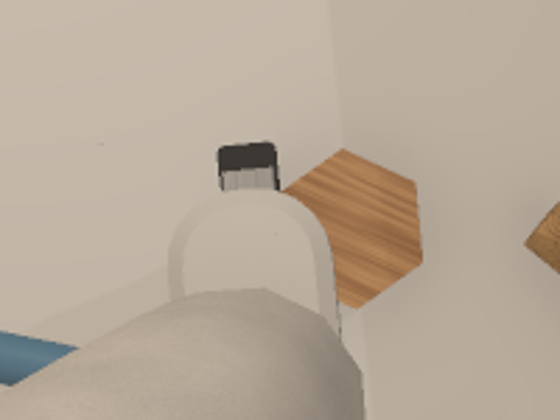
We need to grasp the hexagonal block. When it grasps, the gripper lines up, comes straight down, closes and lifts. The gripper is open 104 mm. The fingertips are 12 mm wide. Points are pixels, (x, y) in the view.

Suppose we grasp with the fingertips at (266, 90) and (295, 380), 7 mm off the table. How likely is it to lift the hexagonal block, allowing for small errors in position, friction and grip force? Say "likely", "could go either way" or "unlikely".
could go either way
